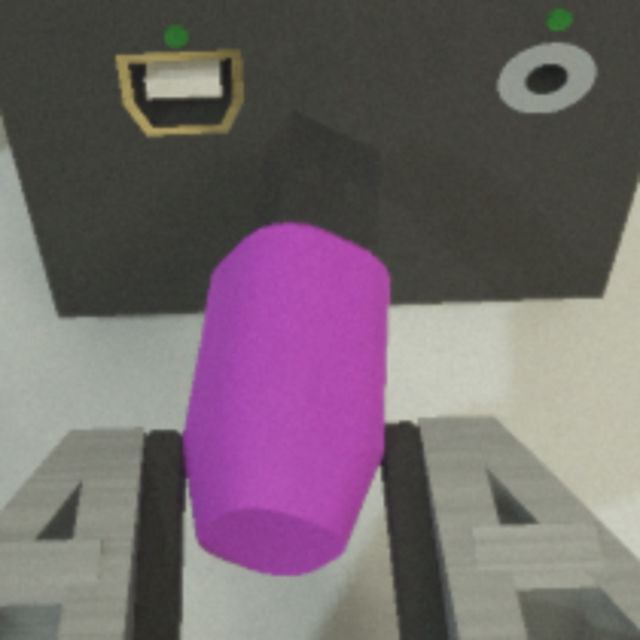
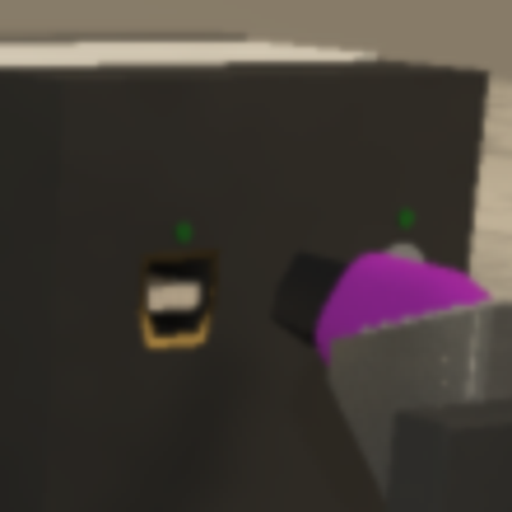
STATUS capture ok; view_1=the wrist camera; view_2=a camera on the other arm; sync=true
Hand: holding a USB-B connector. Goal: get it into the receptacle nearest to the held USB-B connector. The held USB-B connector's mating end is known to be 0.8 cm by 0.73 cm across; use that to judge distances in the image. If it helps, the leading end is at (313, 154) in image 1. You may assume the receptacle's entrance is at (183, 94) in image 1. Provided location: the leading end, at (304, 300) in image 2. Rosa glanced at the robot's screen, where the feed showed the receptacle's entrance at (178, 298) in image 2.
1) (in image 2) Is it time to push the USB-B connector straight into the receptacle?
Not yet. Swing the USB-B connector's tail end 2° toward the top of the picture and 8° away from the viewer, pivoting on its leading end. Turn it 31° anticlockwise, as seen from its tail end. Shift the USB-B connector 3 mm toward the bottom of the picture and 10 mm toward the viewer. Then push it straight in.
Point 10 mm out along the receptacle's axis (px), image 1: (179, 182)
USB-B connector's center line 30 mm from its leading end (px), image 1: (272, 522)
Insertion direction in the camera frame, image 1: [-0.01, -0.67, 0.74]
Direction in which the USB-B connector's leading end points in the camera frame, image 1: [0.13, -0.68, 0.72]
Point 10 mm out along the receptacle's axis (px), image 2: (238, 312)
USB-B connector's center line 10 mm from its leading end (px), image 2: (357, 315)
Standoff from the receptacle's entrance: 8 mm
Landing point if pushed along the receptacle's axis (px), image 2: (257, 290)
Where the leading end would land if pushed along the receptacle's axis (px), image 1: (308, 87)

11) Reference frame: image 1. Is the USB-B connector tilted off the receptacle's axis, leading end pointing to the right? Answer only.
Yes

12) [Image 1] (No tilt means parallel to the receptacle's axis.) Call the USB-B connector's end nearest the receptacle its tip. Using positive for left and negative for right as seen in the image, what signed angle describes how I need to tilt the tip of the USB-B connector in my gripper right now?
8°
